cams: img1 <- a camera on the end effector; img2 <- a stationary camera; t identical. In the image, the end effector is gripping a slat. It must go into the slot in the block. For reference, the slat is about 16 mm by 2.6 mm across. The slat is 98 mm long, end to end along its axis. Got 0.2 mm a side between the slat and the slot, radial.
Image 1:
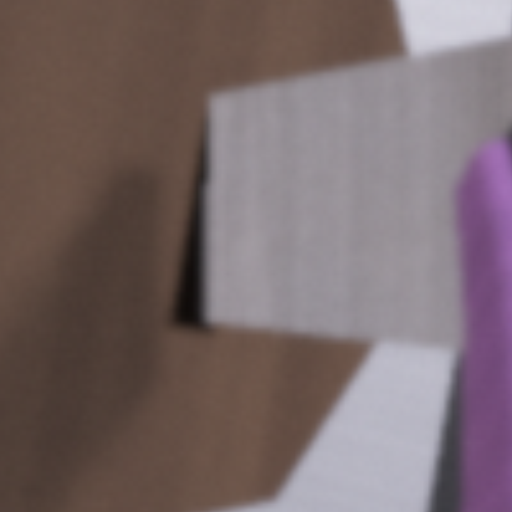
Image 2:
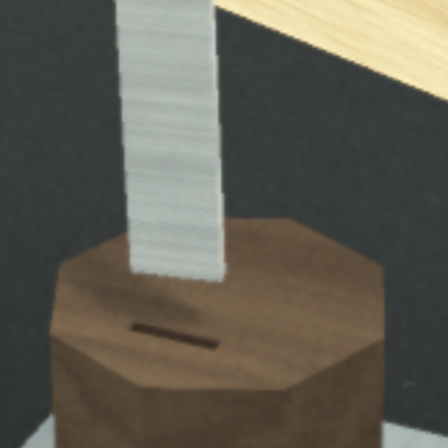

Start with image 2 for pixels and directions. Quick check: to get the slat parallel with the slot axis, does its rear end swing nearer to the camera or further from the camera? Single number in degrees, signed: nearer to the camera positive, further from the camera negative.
-2
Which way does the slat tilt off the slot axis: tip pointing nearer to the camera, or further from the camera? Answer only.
further
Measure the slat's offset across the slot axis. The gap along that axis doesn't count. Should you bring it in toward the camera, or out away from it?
In toward the camera
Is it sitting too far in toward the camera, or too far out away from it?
Too far out away from it
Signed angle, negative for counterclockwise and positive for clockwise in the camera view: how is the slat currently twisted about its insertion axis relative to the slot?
-10°
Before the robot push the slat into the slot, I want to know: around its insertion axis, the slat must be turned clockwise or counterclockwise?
Clockwise
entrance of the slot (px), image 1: [209, 220]
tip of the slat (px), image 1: [226, 208]
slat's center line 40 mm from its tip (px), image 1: [387, 202]
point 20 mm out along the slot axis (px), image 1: [263, 215]
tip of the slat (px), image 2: [177, 273]
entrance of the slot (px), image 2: [174, 334]
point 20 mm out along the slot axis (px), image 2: [172, 234]
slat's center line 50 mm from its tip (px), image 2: [165, 18]
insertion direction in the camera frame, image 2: [0.06, 0.87, 0.49]
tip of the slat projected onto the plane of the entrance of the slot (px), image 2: [179, 331]
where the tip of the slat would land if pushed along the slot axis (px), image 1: [196, 212]
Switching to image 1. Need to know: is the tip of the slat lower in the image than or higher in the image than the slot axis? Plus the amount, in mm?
higher, 1 mm
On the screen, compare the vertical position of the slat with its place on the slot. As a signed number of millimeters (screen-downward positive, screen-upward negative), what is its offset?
-1 mm
